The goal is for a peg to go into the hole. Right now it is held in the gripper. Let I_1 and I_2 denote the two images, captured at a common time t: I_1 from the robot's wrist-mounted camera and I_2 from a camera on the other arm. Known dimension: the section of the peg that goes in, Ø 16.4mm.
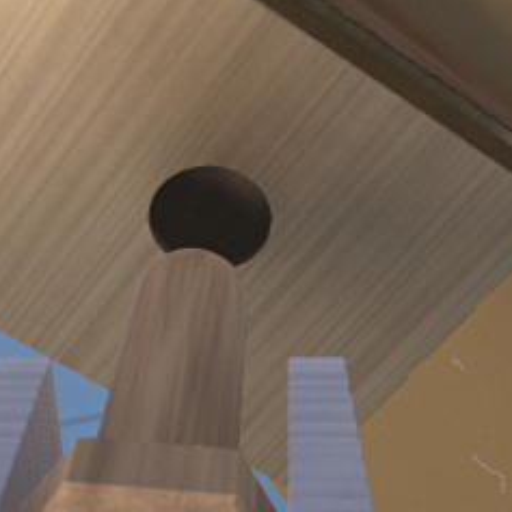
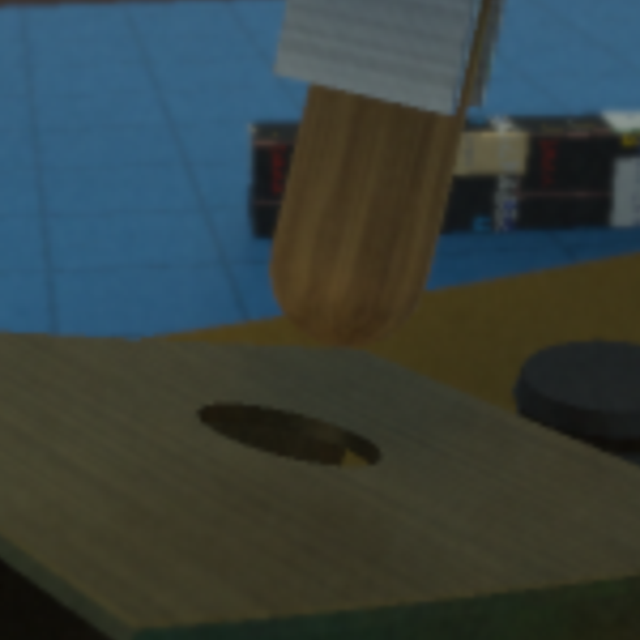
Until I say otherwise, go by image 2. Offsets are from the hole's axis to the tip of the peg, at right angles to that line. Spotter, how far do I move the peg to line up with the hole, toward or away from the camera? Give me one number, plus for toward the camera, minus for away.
-1 mm
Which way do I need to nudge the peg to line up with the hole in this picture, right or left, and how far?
Left, 2 mm
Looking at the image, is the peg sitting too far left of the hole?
No
